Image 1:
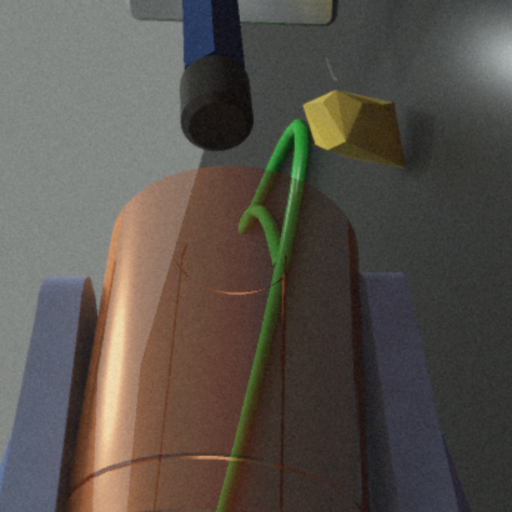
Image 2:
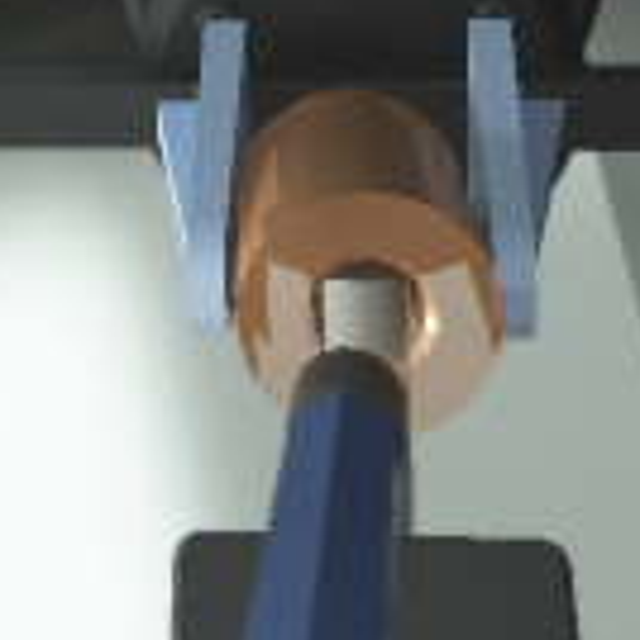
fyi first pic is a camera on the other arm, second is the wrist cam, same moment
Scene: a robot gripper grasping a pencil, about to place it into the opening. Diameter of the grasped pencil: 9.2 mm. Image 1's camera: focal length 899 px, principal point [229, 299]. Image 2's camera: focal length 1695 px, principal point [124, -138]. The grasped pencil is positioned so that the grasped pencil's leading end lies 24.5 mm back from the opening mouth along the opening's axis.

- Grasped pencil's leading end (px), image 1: [217, 126]
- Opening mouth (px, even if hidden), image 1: [234, 254]
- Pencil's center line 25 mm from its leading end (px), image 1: [210, 23]
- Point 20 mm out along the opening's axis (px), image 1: [242, 125]
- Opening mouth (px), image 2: [369, 318]
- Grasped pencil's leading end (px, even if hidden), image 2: [349, 397]
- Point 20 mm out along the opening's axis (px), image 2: [386, 419]
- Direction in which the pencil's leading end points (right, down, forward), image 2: [0.17, -0.06, 0.98]
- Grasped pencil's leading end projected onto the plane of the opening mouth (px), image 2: [334, 277]
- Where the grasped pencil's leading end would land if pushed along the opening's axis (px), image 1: [203, 279]
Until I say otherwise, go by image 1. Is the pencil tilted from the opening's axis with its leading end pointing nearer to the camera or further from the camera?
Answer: Nearer
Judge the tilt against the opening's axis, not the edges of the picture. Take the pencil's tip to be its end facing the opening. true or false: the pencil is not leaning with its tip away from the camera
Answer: true
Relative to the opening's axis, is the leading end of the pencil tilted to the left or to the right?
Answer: Right
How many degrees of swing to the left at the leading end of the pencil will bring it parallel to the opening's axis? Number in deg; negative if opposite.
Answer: 5.4
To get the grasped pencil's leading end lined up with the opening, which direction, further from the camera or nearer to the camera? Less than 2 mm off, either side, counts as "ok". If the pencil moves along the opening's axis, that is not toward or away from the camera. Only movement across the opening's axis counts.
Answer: Nearer
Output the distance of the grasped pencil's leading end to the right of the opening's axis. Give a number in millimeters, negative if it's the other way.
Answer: -3.0
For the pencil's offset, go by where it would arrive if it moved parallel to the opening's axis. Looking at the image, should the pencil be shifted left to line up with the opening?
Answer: No
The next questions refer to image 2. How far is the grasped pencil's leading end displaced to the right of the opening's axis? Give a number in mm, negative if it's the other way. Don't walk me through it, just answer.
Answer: -2.8
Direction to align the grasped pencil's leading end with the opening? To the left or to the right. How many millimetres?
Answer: Right, 2.8 mm
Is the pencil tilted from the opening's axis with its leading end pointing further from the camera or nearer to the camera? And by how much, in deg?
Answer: Further, 6.4°
